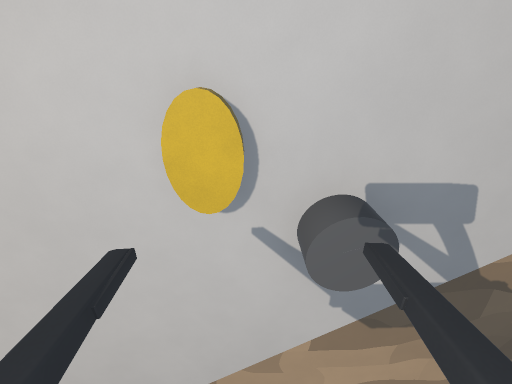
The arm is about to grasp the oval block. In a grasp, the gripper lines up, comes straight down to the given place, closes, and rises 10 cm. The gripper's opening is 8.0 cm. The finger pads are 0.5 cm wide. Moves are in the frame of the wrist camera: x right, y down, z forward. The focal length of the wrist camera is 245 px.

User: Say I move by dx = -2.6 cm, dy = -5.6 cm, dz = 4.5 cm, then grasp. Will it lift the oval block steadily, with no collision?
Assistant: Yes.

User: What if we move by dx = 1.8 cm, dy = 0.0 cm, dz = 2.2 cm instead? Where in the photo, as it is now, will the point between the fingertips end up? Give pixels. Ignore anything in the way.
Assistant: [293, 238]

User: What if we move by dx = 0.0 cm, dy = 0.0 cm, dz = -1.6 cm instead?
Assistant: [249, 263]

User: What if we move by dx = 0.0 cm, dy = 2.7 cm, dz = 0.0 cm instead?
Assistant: [252, 327]

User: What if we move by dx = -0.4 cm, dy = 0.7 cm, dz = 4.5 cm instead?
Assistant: [244, 242]

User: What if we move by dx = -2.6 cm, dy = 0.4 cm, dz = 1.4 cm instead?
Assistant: [187, 252]

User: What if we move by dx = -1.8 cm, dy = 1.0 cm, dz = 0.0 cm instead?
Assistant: [199, 279]

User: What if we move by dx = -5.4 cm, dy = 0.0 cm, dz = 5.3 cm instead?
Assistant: [158, 228]
